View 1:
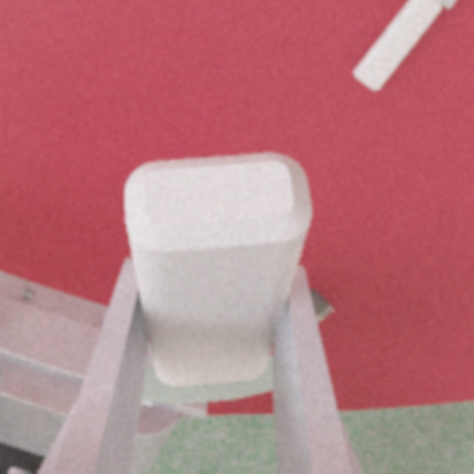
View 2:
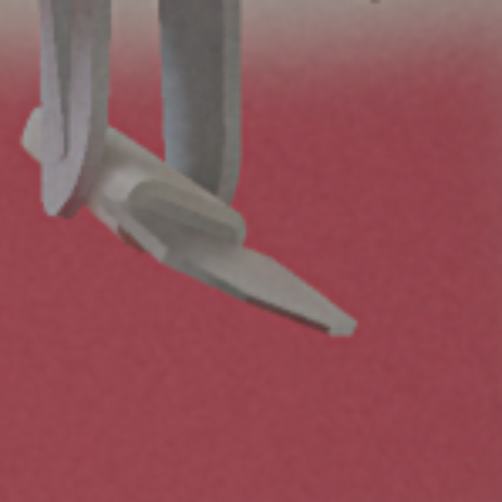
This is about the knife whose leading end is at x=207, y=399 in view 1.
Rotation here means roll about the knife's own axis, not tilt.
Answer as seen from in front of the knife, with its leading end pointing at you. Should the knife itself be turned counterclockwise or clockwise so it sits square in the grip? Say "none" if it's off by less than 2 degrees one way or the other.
counterclockwise
